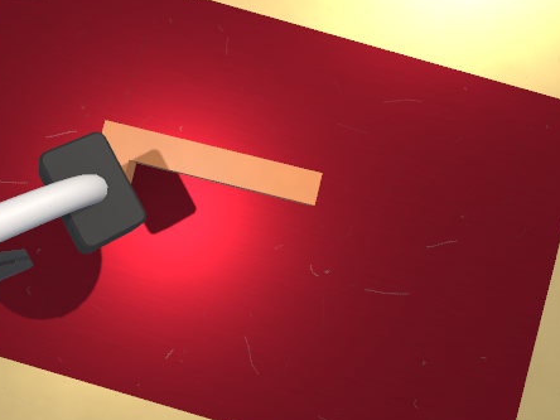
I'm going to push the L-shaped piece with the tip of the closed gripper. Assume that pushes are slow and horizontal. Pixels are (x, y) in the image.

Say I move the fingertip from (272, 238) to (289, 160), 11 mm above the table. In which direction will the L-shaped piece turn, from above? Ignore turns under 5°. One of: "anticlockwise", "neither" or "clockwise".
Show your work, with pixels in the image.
In the image, it goes mostly up.
The center of mass is at (183, 172).
The push's line passes right of the center of mass.
Pushing up, right of the center of mass, turns it counterclockwise.
Answer: anticlockwise
